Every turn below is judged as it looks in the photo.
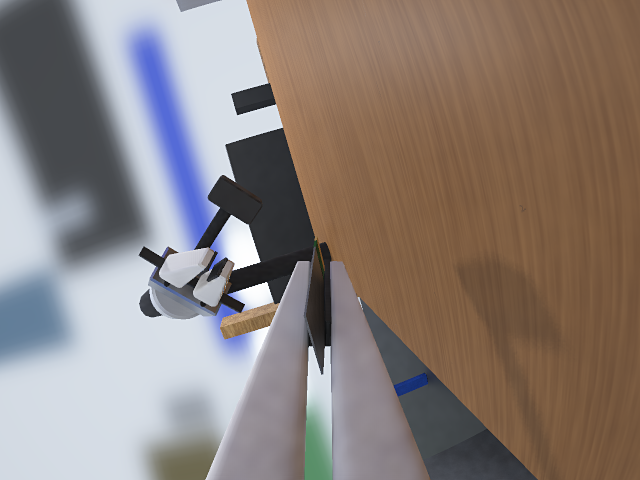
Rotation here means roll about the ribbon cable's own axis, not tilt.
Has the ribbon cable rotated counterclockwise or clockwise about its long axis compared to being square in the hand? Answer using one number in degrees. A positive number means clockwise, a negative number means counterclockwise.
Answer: -13
